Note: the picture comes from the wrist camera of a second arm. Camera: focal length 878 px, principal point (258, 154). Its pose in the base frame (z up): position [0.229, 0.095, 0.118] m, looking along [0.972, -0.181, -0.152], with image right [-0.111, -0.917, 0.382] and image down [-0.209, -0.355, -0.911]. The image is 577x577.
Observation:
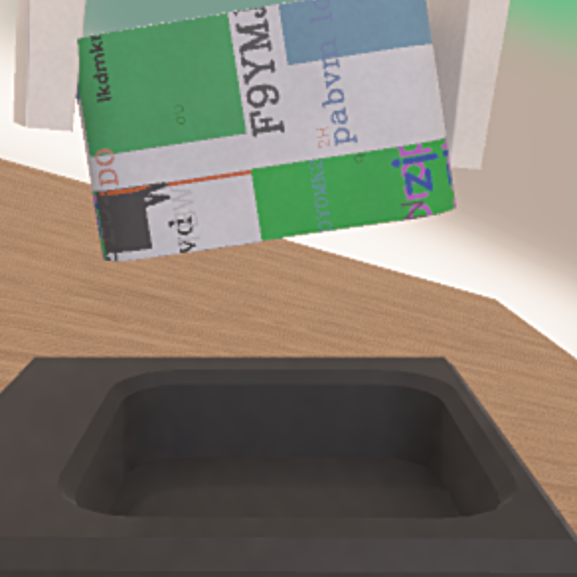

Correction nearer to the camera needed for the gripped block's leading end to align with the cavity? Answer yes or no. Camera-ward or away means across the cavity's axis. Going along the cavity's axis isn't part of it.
Yes

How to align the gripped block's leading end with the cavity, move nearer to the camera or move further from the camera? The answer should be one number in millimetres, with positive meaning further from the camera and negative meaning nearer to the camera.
-8

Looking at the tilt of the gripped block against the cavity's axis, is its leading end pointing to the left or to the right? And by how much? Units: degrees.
9° right

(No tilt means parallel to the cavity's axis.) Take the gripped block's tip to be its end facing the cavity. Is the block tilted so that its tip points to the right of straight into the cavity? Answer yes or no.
yes

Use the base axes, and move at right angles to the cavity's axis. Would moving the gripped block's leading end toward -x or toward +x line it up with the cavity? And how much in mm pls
8 mm -x

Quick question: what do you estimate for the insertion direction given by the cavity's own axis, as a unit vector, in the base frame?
[-0.16, -0.36, -0.92]

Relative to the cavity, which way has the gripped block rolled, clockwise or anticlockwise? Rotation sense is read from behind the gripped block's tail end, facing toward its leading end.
Clockwise

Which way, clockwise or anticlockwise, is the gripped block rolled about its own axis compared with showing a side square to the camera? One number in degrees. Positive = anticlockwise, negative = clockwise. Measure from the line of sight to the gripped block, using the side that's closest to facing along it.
-3

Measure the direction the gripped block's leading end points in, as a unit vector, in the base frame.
[-0.18, -0.50, -0.85]

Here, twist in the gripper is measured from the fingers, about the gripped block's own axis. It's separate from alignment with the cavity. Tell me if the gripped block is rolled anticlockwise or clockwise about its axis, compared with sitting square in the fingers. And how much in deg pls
27° clockwise

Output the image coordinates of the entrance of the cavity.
(284, 427)

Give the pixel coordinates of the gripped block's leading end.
(281, 216)

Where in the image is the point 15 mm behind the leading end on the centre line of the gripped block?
(265, 111)

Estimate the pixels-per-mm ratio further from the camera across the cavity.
2.7

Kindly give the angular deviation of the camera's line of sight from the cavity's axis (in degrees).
70

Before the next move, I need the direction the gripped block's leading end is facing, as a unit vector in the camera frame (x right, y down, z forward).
[0.15, 0.99, 0.04]

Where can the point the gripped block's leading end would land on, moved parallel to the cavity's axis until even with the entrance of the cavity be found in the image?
(281, 406)

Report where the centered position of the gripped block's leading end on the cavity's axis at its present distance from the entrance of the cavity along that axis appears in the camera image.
(283, 224)

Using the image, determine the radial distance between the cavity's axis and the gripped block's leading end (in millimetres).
8

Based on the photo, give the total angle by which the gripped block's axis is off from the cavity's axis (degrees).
9
